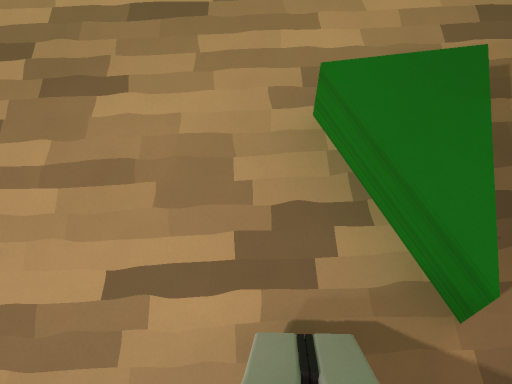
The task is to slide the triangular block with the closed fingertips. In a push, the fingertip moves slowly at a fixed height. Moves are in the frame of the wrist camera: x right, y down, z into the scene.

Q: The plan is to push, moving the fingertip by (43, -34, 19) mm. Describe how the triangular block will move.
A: It slides, and turns counterclockwise by about 35° (seen from above).
